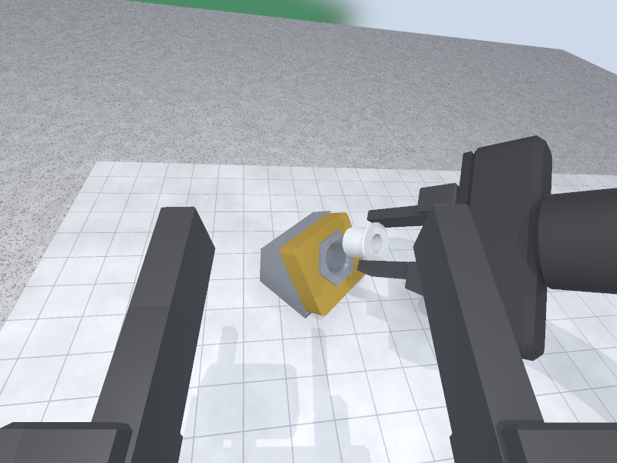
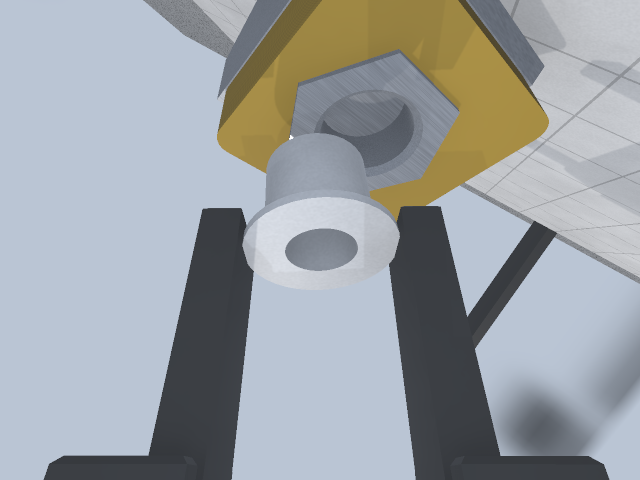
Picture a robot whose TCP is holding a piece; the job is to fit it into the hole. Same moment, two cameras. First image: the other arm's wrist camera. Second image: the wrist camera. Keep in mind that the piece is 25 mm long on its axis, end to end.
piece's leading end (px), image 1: (352, 242)
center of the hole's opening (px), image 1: (337, 258)
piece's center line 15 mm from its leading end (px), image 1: (366, 243)
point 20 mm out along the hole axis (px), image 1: (355, 259)
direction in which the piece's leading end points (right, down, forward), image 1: [-0.70, -0.04, 0.72]
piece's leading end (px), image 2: (315, 173)
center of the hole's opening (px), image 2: (367, 138)
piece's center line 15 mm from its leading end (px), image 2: (318, 216)
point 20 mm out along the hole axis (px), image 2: (375, 190)
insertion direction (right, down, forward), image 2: [-0.02, -0.81, 0.58]
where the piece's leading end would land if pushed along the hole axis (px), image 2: (314, 141)
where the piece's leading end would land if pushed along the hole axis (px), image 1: (341, 241)
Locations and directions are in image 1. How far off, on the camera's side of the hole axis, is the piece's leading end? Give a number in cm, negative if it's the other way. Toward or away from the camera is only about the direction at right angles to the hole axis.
-0.35
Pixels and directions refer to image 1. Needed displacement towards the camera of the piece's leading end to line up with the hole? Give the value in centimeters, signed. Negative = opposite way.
0.35
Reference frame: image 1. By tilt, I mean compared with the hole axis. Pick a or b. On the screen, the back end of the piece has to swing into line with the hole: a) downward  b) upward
b
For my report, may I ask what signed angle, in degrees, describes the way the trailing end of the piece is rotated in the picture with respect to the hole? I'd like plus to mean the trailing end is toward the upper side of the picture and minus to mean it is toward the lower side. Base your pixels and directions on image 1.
-2°
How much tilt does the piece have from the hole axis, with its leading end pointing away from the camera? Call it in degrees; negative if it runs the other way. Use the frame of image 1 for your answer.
-1
